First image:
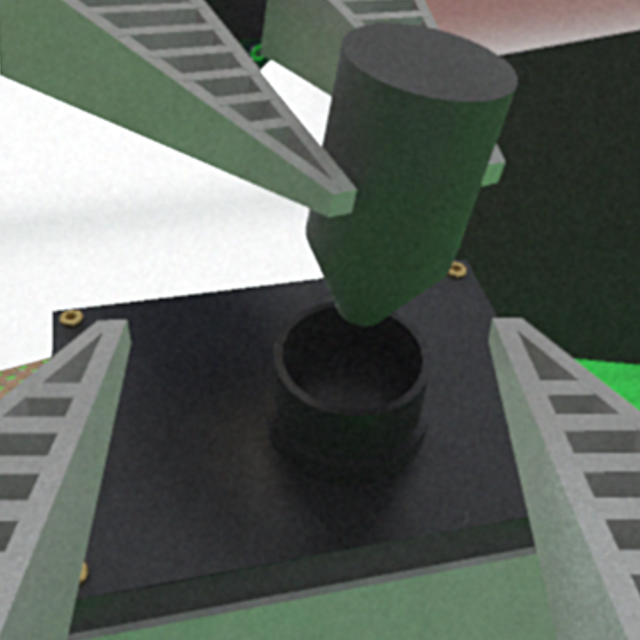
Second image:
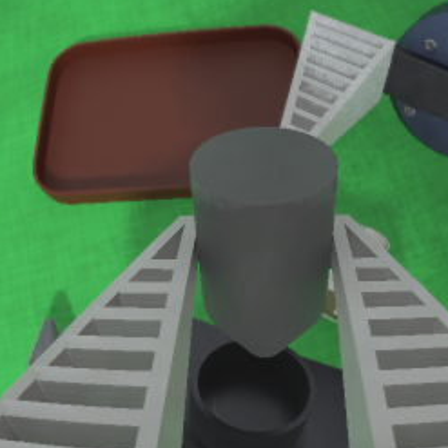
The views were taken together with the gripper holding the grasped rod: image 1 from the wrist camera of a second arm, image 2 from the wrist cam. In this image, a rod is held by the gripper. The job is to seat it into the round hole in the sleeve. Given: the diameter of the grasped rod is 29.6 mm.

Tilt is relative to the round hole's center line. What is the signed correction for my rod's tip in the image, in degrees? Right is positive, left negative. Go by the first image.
7°
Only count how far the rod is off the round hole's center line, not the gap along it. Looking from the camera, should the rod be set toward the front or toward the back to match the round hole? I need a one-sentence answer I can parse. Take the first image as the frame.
It should be set toward the back.
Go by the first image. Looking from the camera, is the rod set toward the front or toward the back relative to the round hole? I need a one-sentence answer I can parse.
It is set toward the front.
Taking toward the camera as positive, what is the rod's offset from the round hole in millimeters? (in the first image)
2 mm
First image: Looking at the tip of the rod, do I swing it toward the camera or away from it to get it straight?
Away
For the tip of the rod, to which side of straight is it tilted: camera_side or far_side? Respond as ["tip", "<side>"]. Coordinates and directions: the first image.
["tip", "camera_side"]
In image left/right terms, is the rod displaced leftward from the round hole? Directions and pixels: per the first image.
No
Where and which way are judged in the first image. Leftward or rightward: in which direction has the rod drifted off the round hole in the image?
Rightward
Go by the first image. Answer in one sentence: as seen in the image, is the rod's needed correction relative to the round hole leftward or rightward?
Its needed correction is leftward.
